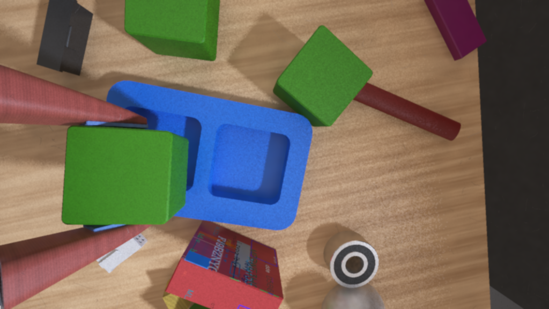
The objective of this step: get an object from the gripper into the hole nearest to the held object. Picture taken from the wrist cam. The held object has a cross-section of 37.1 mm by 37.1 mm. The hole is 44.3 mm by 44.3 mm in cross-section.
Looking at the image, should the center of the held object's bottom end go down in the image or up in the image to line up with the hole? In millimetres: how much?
10 mm up

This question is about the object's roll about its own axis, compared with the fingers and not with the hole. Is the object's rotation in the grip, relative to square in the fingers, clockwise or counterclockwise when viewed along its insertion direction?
Clockwise

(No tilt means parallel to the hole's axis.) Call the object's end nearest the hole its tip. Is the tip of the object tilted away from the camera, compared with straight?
Yes

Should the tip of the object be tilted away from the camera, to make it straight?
No

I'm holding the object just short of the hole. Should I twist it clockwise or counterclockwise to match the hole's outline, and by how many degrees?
Clockwise, 7 degrees.

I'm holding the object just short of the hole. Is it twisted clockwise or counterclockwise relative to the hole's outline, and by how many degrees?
Counterclockwise, 7 degrees.
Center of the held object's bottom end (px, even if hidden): (149, 171)
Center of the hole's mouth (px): (158, 150)
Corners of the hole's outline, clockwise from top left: (122, 104), (203, 119), (192, 192), (114, 180)
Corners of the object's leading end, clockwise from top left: (113, 134), (187, 138), (184, 206), (109, 205)
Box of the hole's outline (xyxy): [114, 104, 203, 192]
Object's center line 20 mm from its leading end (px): (131, 174)
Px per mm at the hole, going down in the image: 1.8
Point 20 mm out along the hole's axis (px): (140, 154)
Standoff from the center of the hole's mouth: 15 mm
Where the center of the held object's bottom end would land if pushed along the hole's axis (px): (161, 166)
